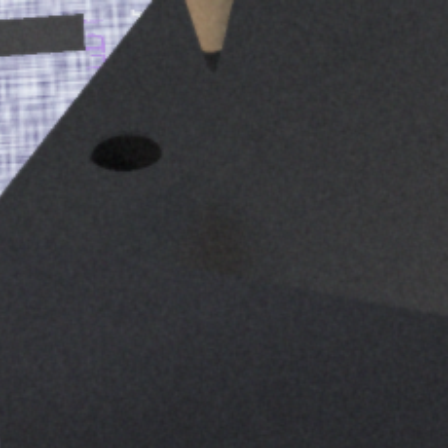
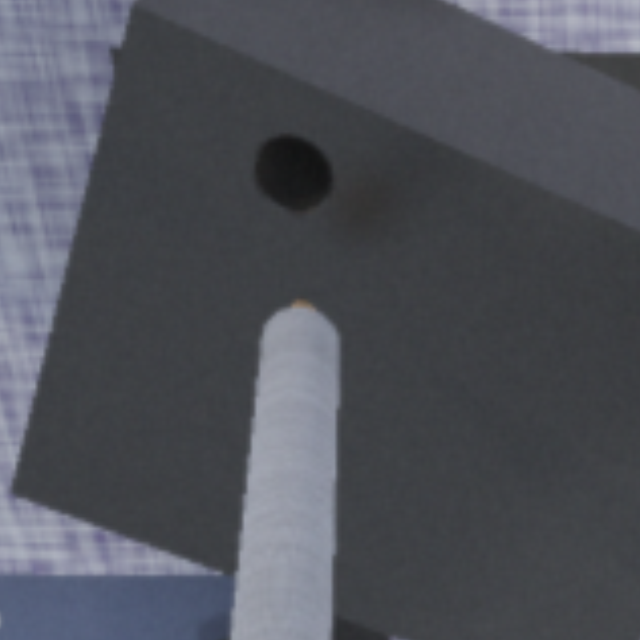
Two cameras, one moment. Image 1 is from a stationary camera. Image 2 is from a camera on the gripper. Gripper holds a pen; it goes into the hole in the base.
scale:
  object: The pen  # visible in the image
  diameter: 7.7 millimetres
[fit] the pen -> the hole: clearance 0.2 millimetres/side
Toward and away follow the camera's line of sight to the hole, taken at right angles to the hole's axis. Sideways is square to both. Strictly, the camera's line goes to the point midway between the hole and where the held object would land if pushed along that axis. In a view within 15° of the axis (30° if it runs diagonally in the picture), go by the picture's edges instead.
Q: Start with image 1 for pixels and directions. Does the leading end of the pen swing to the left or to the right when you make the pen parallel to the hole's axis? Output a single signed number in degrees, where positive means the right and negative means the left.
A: -1
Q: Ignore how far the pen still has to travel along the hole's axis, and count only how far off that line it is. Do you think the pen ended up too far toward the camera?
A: No
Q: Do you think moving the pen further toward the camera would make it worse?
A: No
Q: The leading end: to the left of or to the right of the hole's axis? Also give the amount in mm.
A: Right, 10.3 mm
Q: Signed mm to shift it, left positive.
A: 10.3 mm
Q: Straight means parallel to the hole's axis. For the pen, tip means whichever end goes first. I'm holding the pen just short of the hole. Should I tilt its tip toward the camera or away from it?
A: Away from the camera.
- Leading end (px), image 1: (212, 70)
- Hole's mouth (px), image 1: (126, 150)
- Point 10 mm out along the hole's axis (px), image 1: (122, 75)
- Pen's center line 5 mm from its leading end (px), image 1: (210, 28)
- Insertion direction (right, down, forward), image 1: [0.08, 0.77, 0.63]
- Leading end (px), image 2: (303, 300)
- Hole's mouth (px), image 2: (292, 175)
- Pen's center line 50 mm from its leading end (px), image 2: (288, 531)
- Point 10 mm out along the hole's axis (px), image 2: (273, 210)
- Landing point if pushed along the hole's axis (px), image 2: (319, 267)
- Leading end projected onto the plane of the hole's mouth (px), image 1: (215, 137)
